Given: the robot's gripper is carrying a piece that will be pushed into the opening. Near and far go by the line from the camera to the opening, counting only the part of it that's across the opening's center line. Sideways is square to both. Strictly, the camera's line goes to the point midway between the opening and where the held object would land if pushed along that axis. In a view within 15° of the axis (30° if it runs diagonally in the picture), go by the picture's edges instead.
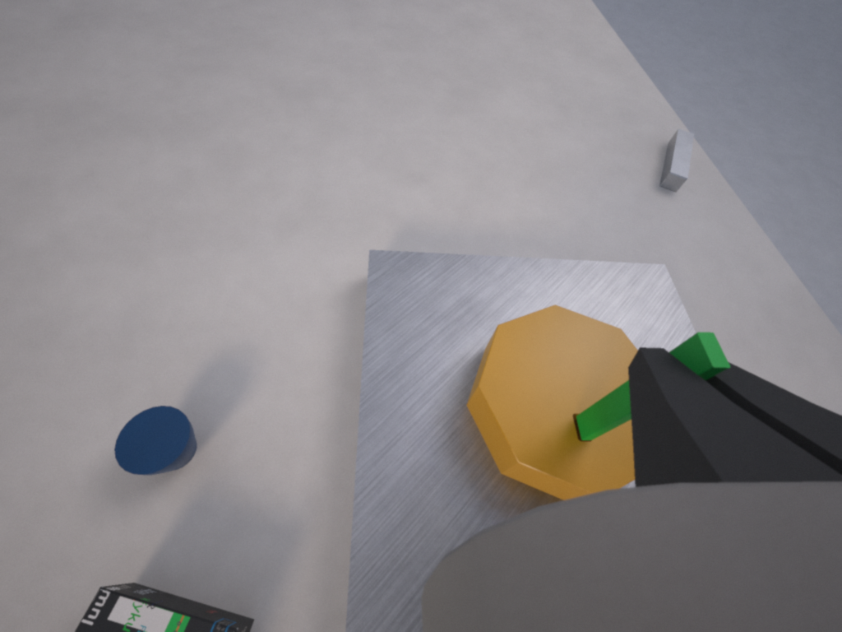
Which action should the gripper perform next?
It's lined up and straight, so slide it straight in.
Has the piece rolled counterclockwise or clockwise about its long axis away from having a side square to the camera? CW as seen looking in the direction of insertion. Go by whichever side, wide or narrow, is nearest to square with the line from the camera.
clockwise
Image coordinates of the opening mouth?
(582, 427)
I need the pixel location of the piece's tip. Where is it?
(584, 427)
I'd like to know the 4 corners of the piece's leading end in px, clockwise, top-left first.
(575, 415), (586, 415), (593, 440), (581, 440)
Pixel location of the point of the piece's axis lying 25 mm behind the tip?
(619, 406)
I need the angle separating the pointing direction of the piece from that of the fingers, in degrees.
69
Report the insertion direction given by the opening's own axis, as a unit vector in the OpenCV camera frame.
[-0.10, 0.52, 0.85]
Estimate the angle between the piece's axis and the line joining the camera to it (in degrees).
32
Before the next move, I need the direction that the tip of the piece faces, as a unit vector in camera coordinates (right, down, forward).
[-0.10, 0.53, 0.84]
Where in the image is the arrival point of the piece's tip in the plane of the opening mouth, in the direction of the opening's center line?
(582, 428)
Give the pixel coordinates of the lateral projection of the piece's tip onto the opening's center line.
(584, 426)
